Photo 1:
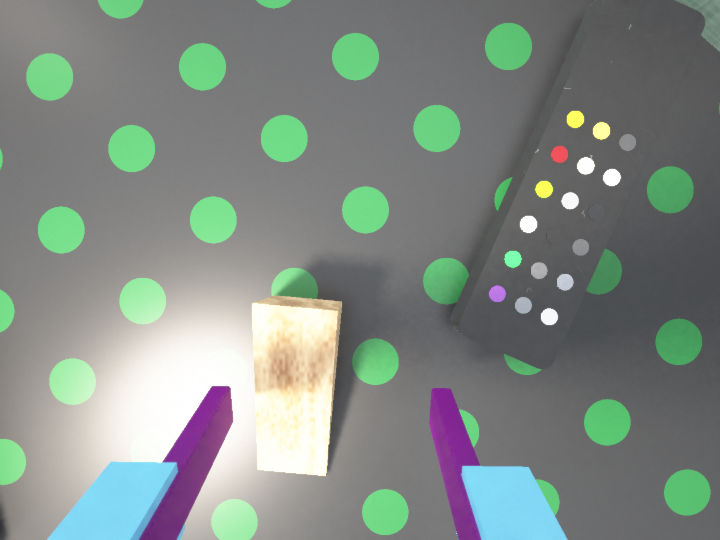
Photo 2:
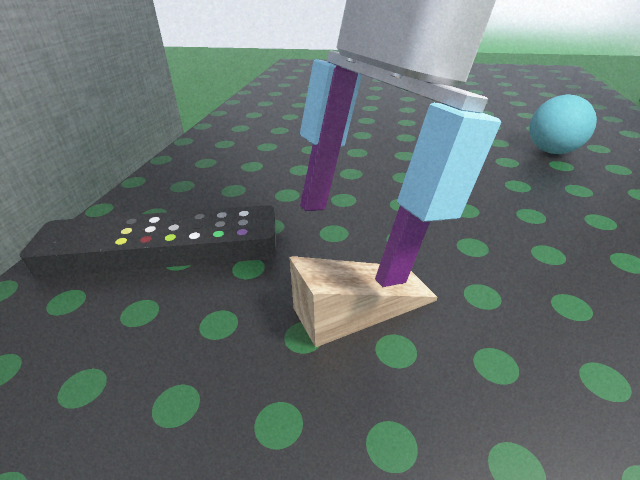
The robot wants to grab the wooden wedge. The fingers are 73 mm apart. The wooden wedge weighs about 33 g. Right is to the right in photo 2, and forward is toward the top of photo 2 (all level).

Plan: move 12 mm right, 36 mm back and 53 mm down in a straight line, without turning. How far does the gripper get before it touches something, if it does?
About 44 mm
